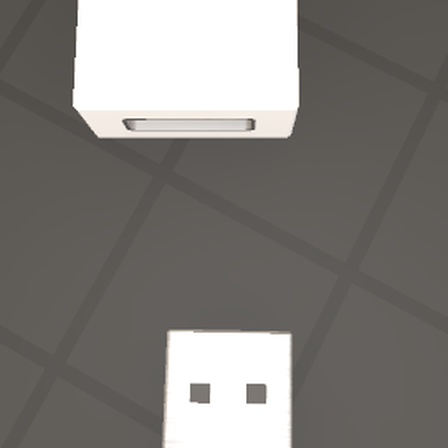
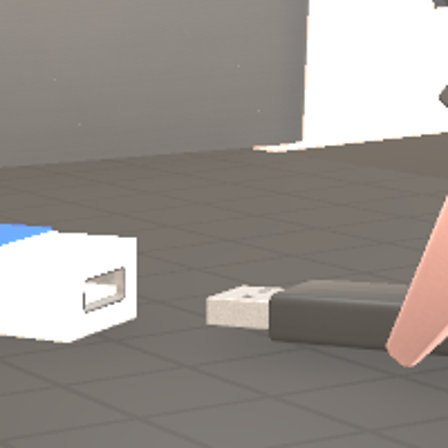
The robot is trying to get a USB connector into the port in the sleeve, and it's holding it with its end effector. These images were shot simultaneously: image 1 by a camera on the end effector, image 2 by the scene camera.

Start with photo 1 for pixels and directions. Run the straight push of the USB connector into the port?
No. Move the USB connector 4.2 mm left and 1.4 mm towards the camera. Then guide it straight in.
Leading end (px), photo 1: [229, 330]
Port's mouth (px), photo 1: [189, 124]
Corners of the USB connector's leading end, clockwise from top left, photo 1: [167, 329], [292, 331], [289, 332], [170, 330]
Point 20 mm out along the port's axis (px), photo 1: [186, 326]
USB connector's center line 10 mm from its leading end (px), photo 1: [227, 440]
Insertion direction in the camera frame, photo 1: [0.00, -0.96, 0.28]
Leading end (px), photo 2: [224, 304]
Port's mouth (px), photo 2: [104, 289]
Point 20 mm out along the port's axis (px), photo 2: [210, 300]
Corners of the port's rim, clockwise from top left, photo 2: [84, 281], [124, 268], [124, 298], [84, 311]
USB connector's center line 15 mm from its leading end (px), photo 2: [308, 311]
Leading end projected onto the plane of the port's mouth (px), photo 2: [117, 294]
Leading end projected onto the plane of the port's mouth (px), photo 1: [230, 127]
